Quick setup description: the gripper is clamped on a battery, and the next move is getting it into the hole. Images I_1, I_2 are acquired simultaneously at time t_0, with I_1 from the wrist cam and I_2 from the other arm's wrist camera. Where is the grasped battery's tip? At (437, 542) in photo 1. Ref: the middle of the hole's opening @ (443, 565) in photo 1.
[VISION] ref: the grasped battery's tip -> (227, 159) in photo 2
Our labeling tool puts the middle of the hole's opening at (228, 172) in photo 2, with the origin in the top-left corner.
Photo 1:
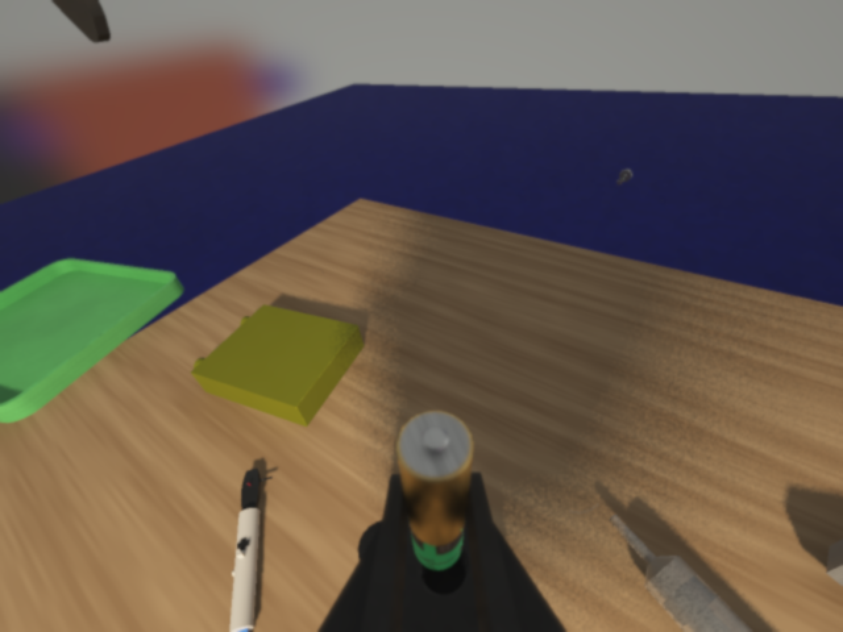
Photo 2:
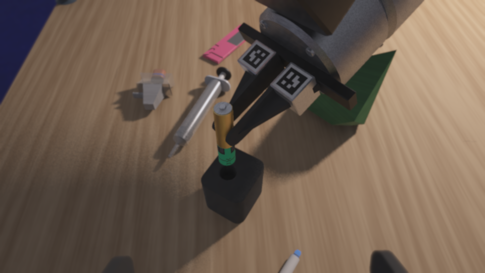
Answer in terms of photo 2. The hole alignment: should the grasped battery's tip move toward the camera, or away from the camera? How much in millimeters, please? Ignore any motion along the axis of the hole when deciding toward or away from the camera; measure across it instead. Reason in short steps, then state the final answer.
Photo 2: tip at (227, 159), hole at (228, 172)
Photo 1: tip at (437, 542), hole at (443, 565)
Let g be the gap along the axis, d the offset away from photo 2's camera, and s the offset to the right in photo 2
s ≈ 0.1 mm
In photo 2 it looks 8.2 mm out along the axis: 0.5 g + 0.87 d = 8.2
In photo 1 it looks 4.4 mm out along the axis: 0.27 g - 0.67 d - 0.69 s = 4.4
Solving: g = 16.5 mm, d = 0.0 mm
Answer: 0.0 mm
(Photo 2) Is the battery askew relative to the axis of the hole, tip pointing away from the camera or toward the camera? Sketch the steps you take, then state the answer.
Tip at (227, 159)
30 mm back along its center line: (224, 126)
If it were straight, that would be at (224, 129)
The difference has a component of 3.5 px away from the camera
At about 1.43 px/mm, that's 3.5 / 1.43 = 2.4 mm
Its top leans asin(2.4 / 30) = 5° that way, so its tip points toward the camera
Answer: Toward
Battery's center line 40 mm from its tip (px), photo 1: (435, 456)
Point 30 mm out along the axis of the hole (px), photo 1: (432, 517)
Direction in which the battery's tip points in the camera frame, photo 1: [0.03, 0.71, 0.71]
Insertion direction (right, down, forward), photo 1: [0.10, 0.73, 0.67]
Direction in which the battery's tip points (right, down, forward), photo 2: [0.01, 0.66, 0.75]
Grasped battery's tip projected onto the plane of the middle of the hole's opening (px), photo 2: (228, 172)
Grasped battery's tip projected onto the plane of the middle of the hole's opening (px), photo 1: (442, 566)
